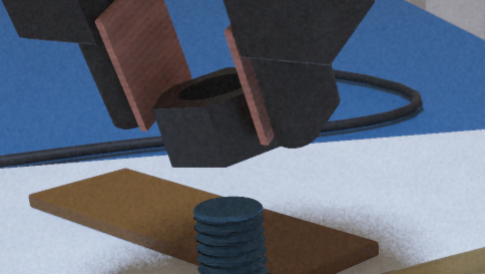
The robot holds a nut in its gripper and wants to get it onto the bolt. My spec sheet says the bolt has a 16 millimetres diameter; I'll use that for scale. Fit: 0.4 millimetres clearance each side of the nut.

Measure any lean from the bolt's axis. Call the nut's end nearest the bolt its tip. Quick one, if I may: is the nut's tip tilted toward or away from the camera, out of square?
Away
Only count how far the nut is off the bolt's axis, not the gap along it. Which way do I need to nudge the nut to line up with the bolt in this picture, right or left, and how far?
Left, 2.5 mm
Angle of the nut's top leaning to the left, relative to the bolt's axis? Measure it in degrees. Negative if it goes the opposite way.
12
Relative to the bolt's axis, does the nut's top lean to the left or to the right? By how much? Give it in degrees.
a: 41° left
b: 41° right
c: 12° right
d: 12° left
d
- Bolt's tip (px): (228, 206)
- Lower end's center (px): (234, 144)
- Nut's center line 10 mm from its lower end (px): (221, 101)
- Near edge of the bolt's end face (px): (228, 216)
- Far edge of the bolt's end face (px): (227, 196)
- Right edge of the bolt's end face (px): (260, 204)
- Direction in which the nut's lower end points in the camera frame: [0.19, 0.87, 0.45]
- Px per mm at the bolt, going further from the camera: 1.4
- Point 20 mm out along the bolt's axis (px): (220, 119)
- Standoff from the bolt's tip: 0.0142 m
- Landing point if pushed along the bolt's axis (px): (239, 205)
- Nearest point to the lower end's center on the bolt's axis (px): (223, 145)
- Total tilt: 12°
